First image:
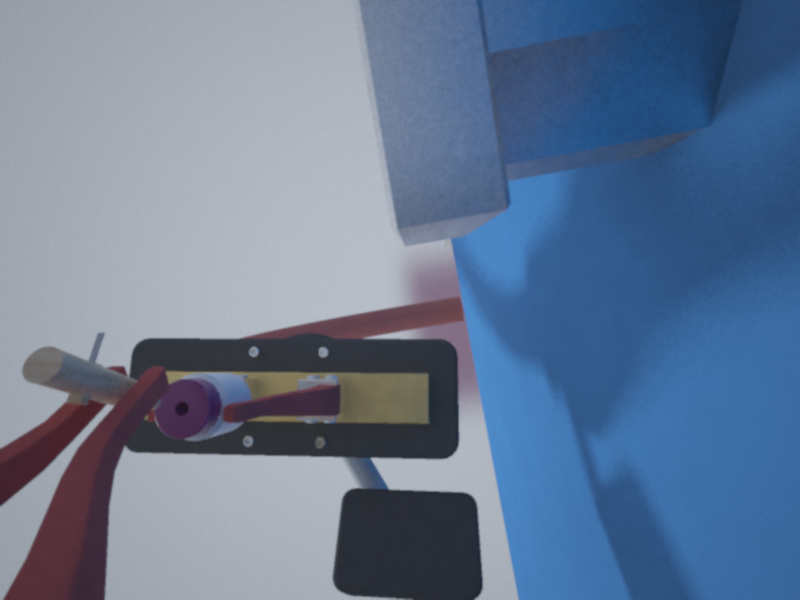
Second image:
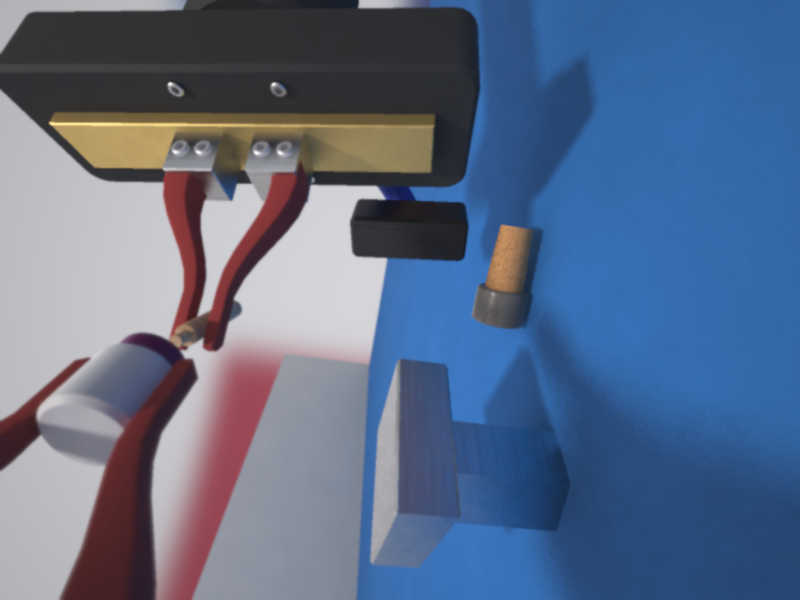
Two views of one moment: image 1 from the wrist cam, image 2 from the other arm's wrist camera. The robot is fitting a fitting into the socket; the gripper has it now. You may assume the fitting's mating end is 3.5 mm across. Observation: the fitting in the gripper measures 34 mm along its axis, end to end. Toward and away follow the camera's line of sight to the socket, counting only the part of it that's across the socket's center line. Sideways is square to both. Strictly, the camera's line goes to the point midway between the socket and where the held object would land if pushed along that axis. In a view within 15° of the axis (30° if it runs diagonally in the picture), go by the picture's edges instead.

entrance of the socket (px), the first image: [181, 408]
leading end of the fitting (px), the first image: [154, 402]
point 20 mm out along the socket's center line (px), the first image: [127, 417]
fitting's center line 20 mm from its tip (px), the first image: [98, 383]
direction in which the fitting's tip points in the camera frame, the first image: [0.00, 0.41, 0.91]
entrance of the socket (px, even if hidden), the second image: [153, 359]
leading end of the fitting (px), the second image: [175, 341]
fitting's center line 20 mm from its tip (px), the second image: [213, 319]
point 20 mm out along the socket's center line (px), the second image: [191, 316]
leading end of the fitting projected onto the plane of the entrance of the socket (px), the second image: [154, 366]
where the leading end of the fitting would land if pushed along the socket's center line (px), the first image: [180, 399]

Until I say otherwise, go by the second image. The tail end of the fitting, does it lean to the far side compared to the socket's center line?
yes

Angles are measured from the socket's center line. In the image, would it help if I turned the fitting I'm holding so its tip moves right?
Yes

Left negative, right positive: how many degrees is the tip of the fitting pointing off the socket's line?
-13°

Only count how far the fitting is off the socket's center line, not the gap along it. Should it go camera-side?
Yes.

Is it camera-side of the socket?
No.

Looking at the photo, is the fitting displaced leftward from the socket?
No

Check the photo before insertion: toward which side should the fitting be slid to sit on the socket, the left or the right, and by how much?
The left, 1 mm

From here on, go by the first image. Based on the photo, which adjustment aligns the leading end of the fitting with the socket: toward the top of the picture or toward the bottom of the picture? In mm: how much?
down, 2 mm

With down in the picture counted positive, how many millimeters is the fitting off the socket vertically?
-2 mm

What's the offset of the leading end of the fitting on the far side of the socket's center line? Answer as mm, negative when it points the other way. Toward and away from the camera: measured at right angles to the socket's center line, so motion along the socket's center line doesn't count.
0
